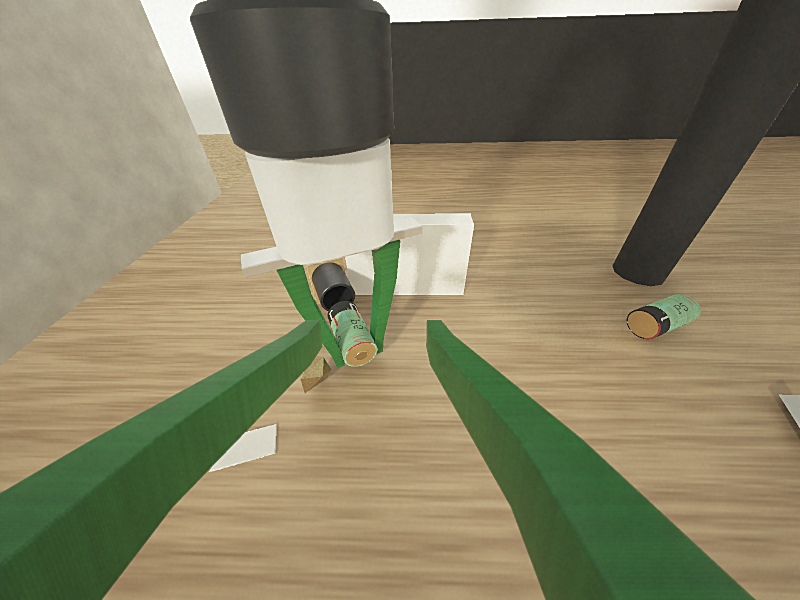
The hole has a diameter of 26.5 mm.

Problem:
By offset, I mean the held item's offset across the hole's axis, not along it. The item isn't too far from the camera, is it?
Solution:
Yes, it is.
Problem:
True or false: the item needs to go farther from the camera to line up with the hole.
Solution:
False
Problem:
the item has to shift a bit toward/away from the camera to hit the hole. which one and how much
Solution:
toward, 8 mm
